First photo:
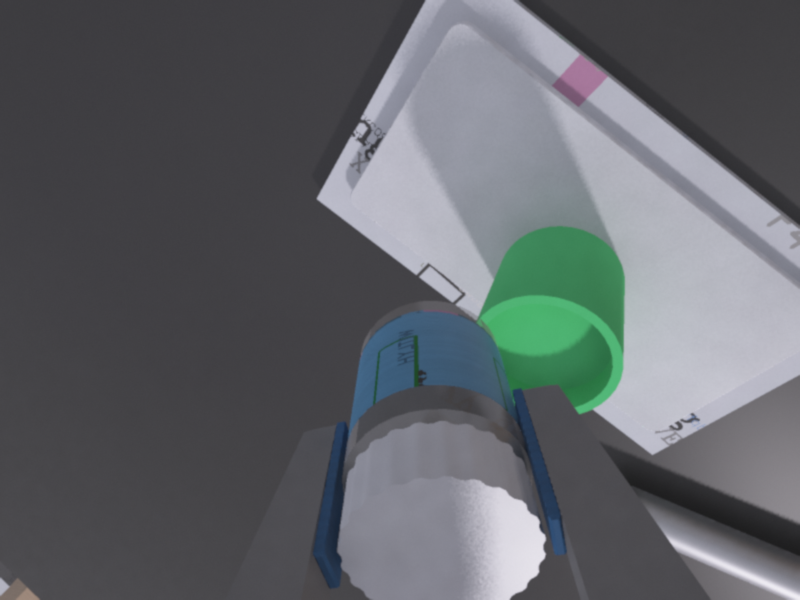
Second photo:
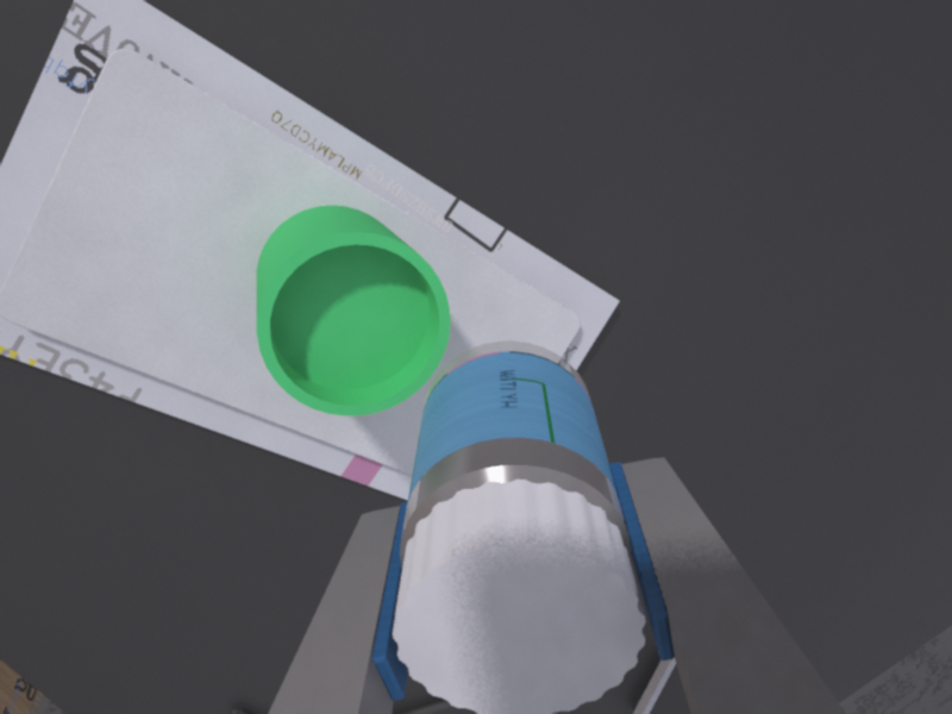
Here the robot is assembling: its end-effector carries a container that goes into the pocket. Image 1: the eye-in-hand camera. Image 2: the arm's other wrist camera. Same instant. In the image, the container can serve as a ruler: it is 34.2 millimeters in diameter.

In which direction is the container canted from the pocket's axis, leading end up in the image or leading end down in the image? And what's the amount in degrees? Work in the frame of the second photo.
up, 6°

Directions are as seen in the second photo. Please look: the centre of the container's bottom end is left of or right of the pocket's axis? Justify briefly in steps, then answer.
Leading end at [507, 411], pocket at [358, 328]
Gap along the axis ≈ 25.2 mm
Pushed straight in, it lands at [470, 368]
Its miss has a component of 110.6 px right
Scale that way ≈ 4.21 px/mm
Offset = 110.6 / 4.21 = 26.3 mm
=> right

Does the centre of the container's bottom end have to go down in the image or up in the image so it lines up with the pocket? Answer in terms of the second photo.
up
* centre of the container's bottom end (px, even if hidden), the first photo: [429, 358]
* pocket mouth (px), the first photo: [542, 360]
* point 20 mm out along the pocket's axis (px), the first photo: [531, 406]
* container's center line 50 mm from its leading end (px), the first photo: [439, 524]
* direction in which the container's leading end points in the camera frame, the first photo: [0.02, -0.45, 0.89]
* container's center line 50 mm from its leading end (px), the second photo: [517, 604]
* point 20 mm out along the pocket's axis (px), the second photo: [373, 359]
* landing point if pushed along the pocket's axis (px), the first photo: [455, 305]

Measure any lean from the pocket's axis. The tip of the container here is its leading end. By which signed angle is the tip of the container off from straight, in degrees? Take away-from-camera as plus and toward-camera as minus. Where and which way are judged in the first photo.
+10°

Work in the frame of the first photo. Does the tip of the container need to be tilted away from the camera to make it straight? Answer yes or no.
no
